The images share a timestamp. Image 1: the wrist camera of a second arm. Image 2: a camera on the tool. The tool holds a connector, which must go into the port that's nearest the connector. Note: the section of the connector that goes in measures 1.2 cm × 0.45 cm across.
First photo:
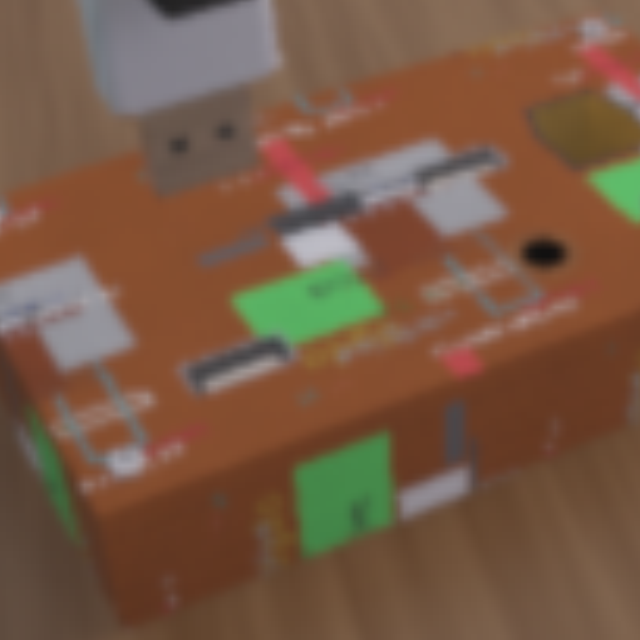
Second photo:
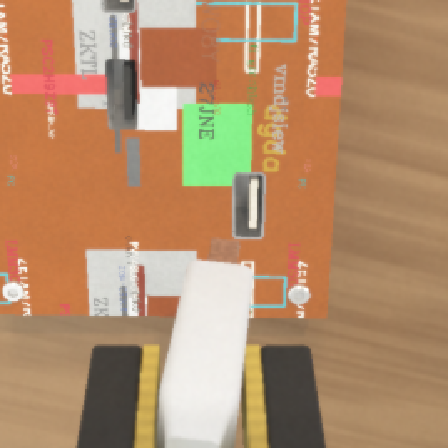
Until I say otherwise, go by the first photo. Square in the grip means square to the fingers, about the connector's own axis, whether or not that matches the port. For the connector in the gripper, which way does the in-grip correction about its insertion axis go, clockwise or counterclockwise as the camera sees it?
counterclockwise
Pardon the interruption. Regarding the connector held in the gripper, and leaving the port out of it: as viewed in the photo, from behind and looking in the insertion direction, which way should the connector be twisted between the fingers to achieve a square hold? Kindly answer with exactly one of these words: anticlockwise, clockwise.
anticlockwise
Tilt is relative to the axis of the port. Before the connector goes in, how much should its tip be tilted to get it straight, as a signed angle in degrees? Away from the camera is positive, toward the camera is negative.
+3.7°
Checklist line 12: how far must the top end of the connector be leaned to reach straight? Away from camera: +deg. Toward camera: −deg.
-3.7°
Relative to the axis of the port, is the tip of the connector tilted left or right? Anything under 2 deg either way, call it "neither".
right
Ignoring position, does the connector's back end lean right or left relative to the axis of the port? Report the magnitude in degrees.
left, 3.1 deg
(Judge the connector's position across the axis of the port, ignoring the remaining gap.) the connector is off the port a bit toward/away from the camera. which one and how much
away, 4.3 mm
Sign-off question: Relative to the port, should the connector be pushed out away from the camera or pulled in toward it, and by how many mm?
In toward the camera, 4.3 mm
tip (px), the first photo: [204, 175]
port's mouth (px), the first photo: [238, 363]
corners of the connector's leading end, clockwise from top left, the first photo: [147, 182], [248, 150], [262, 168], [158, 201]
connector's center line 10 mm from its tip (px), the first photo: [190, 95]
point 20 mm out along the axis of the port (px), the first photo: [222, 222]
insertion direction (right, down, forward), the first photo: [-0.01, 0.72, 0.69]
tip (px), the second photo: [222, 271]
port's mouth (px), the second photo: [248, 206]
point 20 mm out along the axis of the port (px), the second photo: [250, 261]
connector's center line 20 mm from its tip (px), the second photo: [211, 344]
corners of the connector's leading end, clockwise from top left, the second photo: [211, 236], [240, 240], [233, 304], [206, 300]
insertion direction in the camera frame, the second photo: [0.02, -0.45, 0.89]
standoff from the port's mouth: 23.5 mm
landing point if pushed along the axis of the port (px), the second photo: [223, 205]
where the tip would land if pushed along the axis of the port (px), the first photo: [224, 341]
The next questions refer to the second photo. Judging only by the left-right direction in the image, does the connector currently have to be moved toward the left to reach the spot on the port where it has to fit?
No
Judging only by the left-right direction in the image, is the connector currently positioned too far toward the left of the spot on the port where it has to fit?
Yes
